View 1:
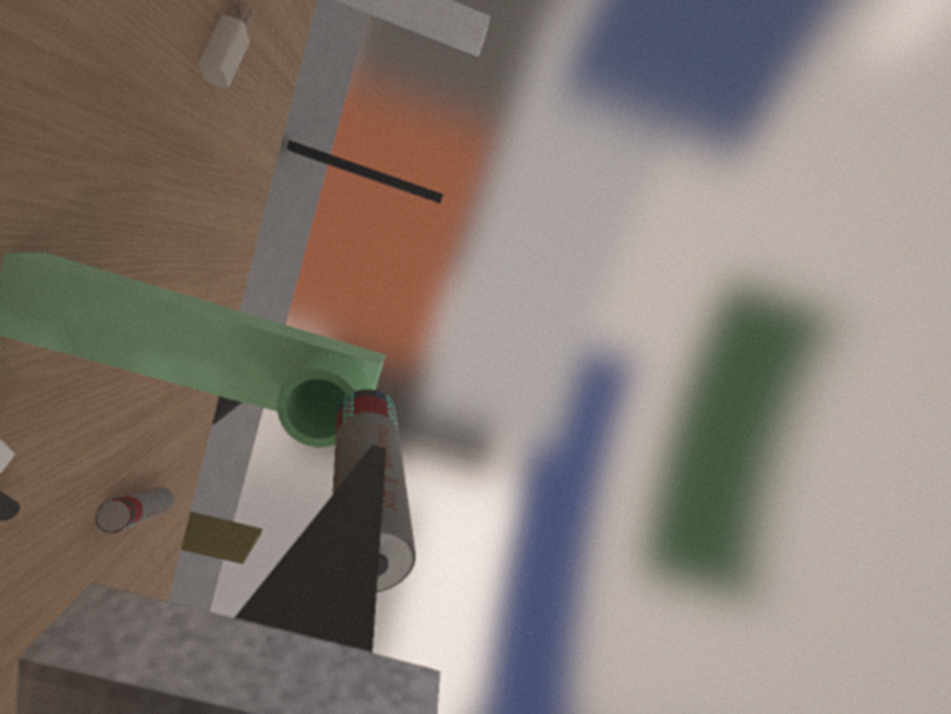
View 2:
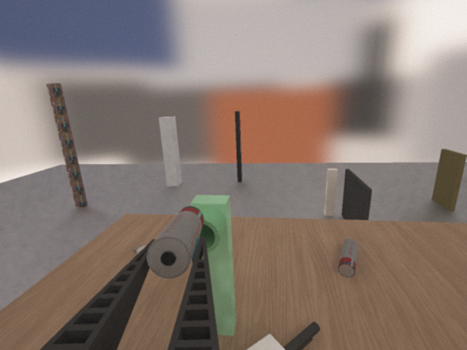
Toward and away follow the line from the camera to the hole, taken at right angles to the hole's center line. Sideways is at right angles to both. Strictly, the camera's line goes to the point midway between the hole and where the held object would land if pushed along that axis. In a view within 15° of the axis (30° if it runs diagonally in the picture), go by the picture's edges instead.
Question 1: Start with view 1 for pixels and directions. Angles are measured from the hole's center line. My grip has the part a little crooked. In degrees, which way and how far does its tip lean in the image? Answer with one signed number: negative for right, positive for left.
13°
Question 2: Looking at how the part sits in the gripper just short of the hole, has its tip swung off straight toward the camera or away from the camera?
Its tip has swung 8° toward the camera.
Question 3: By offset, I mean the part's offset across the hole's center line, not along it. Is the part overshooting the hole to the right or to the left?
right
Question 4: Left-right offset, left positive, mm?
-16 mm
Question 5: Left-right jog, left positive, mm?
16 mm
